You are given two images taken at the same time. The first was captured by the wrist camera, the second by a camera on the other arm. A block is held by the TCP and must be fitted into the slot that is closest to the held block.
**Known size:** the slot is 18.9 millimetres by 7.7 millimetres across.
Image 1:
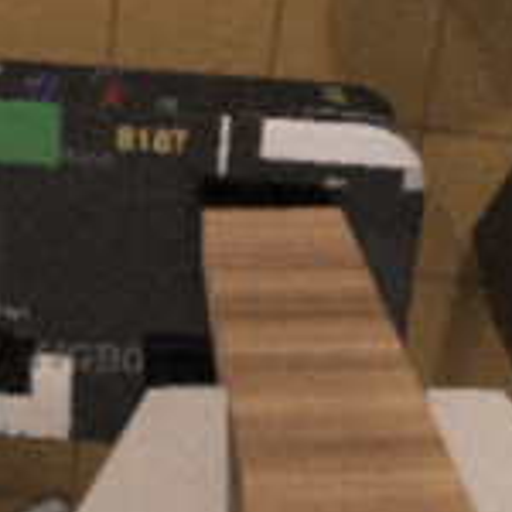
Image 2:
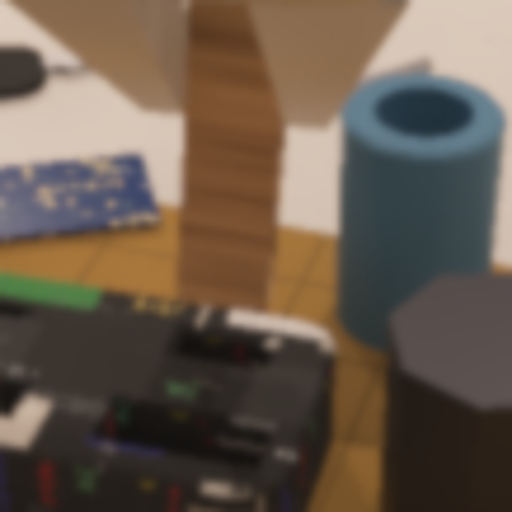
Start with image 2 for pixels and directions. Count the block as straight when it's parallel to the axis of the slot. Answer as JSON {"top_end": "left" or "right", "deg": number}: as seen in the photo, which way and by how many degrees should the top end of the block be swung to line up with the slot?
{"top_end": "left", "deg": 4}
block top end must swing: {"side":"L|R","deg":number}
{"side":"L","deg":4}
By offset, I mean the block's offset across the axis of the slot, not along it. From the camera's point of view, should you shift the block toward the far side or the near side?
The near side
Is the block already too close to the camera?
No
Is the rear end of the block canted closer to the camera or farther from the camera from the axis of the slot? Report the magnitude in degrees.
closer, 1 deg
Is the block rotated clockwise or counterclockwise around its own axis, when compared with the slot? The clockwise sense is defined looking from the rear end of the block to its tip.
counterclockwise
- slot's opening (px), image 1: [267, 211]
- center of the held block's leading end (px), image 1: [270, 232]
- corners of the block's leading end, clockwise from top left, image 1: [202, 209], [339, 207], [337, 254], [202, 256]
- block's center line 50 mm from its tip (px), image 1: [328, 435]
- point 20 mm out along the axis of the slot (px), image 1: [272, 267]
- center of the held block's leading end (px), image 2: [223, 298]
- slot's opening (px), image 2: [222, 346]
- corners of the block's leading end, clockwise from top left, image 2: [183, 280], [272, 296], [265, 316], [175, 300]
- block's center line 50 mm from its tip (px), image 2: [239, 75]
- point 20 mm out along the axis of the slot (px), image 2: [221, 264]
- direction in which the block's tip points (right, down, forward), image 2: [-0.05, 0.79, 0.61]
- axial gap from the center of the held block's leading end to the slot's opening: 11 mm
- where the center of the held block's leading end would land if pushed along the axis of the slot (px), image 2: [224, 343]
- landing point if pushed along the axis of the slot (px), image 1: [268, 203]
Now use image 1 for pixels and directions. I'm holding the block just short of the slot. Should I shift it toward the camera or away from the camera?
I should shift it away from the camera.
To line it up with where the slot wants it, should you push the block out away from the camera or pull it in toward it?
Push out
